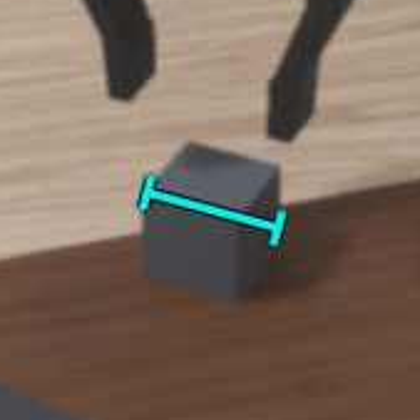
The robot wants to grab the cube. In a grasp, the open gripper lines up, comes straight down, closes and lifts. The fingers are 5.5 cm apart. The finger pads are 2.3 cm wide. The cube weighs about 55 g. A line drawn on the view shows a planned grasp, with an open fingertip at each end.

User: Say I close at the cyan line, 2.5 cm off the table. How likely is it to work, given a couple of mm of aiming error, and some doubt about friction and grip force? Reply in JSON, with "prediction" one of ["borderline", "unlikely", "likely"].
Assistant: {"prediction": "likely"}
